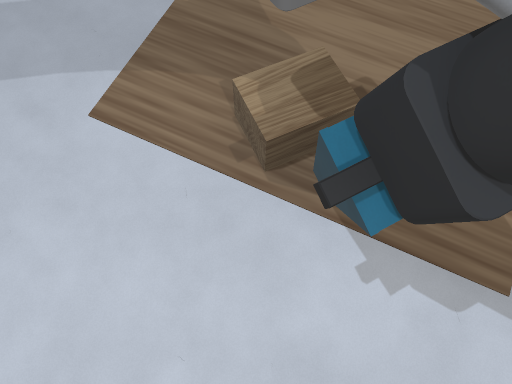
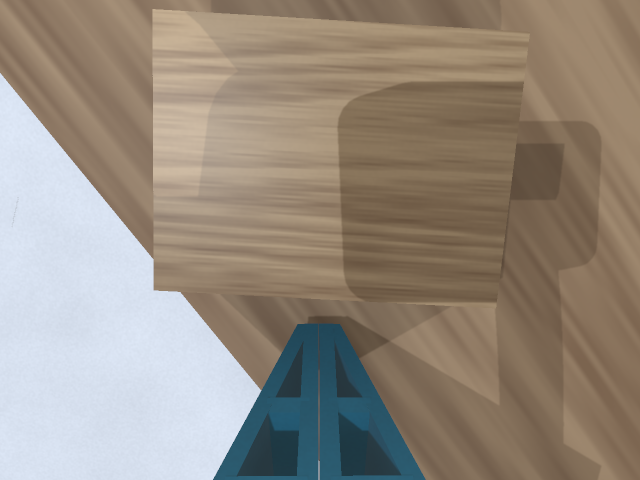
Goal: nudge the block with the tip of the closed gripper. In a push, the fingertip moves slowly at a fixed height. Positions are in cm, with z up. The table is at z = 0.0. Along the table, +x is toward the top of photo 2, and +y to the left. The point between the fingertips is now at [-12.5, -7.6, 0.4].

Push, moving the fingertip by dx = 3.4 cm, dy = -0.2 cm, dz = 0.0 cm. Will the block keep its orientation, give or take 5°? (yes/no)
yes
